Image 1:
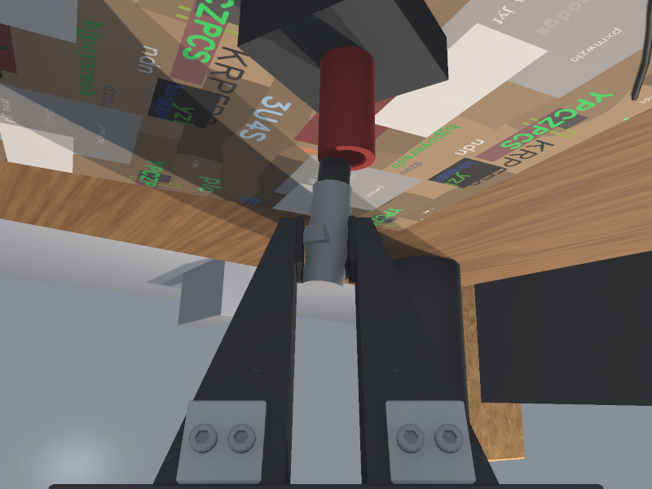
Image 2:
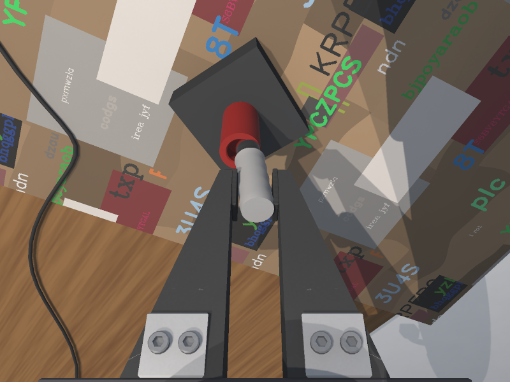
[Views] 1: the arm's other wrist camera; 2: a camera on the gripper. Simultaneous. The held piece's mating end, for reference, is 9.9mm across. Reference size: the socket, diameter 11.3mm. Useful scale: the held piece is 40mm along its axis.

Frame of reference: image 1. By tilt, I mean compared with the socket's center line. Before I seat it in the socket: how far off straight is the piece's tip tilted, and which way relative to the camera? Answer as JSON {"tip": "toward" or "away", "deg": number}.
{"tip": "away", "deg": 4.0}
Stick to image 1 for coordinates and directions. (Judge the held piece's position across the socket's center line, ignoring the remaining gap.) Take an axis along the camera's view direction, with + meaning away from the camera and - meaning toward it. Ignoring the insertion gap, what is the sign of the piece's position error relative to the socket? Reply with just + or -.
+
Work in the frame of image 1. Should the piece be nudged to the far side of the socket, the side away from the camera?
No
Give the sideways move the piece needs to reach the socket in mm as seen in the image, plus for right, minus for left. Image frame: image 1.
+3.4 mm
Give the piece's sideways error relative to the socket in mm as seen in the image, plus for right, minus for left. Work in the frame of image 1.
-3.4 mm
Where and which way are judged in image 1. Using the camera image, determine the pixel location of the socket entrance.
[346, 159]
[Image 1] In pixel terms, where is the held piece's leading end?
[335, 164]
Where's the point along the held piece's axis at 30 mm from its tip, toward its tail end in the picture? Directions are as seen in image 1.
[325, 255]
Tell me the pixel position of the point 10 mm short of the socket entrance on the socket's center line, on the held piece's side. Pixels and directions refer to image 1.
[346, 189]
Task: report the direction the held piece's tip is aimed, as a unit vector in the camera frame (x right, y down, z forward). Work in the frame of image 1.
[0.10, -0.93, 0.35]
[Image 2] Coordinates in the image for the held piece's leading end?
[248, 149]
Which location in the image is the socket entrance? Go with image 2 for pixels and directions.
[240, 151]
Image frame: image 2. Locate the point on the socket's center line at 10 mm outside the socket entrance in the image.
[240, 163]
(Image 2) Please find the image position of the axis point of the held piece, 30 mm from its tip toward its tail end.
[255, 193]
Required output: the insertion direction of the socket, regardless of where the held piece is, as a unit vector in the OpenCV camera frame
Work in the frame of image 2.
[-0.02, -0.56, 0.83]
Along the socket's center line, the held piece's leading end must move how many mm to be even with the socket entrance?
1.0 mm
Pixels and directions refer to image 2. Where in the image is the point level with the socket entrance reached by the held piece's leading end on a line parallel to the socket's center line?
[248, 148]
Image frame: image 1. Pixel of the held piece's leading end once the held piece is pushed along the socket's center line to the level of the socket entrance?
[335, 161]
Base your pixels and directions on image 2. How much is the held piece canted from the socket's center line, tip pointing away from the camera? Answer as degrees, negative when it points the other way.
-3.9
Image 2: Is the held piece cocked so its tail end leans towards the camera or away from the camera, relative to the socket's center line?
Away
